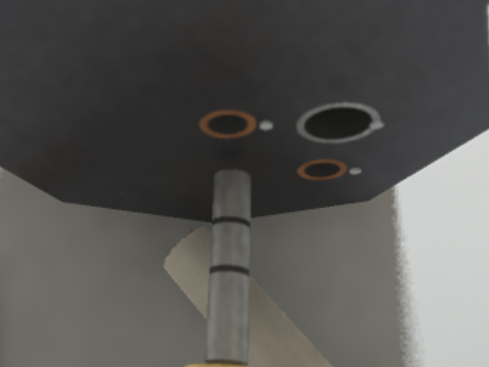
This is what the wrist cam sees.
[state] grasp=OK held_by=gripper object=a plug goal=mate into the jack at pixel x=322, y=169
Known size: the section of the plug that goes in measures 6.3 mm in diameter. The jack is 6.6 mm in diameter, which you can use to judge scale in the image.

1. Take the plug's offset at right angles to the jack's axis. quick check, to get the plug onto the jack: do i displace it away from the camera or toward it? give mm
away from the camera, 5.4 mm
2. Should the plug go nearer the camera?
No
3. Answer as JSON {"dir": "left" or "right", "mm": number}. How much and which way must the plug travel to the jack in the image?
{"dir": "right", "mm": 16.1}
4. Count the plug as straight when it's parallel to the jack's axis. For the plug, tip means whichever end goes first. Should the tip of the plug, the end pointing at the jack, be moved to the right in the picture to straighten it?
No
